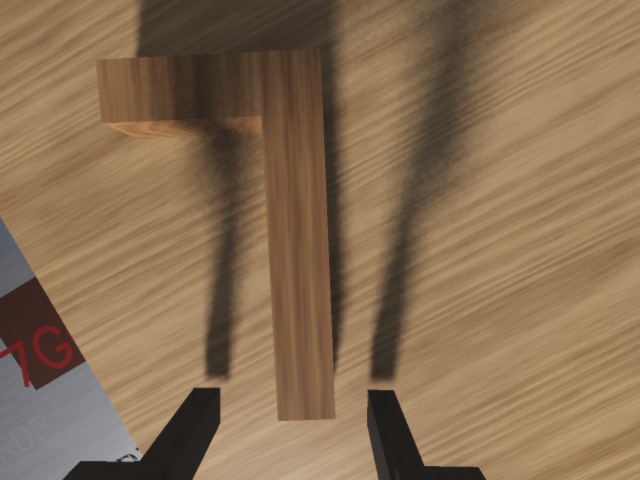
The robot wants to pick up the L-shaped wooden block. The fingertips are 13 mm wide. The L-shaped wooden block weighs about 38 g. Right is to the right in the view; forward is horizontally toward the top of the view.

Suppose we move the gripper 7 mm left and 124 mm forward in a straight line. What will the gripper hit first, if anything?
The L-shaped wooden block
